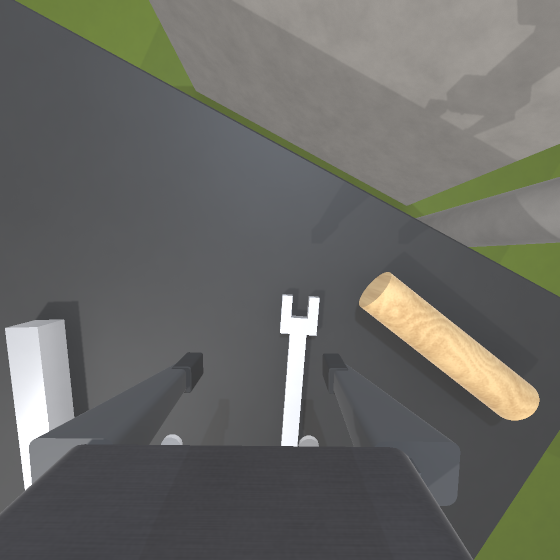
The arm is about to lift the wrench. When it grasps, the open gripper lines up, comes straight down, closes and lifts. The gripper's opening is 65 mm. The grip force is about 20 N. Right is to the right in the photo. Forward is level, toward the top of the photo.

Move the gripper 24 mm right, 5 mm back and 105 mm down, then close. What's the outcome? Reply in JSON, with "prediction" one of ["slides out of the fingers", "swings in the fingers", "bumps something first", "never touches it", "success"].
{"prediction": "success"}

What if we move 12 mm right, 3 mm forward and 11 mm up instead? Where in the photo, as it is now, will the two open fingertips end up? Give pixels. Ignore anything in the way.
(220, 366) and (349, 367)

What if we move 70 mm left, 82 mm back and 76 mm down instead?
(151, 418) and (226, 419)
